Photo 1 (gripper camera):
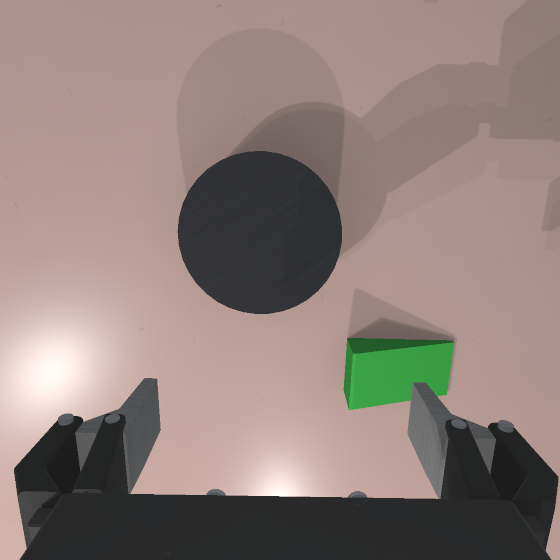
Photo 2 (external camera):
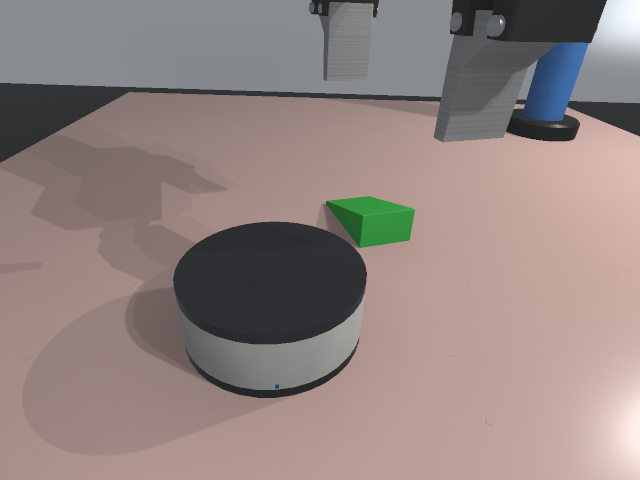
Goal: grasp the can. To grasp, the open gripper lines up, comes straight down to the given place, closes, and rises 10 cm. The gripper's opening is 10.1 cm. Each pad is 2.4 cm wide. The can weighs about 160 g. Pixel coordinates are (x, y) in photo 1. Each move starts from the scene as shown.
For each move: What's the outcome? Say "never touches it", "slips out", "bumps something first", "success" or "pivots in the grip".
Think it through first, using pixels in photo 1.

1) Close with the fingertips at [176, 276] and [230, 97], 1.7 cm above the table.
Way in: clear.
The fingers overlap it by 1.8 cm from their tips.
They meet a corner or a slope.
That's too steep for friction to hold.
Answer: slips out

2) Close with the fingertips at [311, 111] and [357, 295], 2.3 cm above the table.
Way in: clear.
The fingers overlap it by 1.2 cm from their tips.
They meet a corner or a slope.
That's too steep for friction to hold.
Answer: slips out
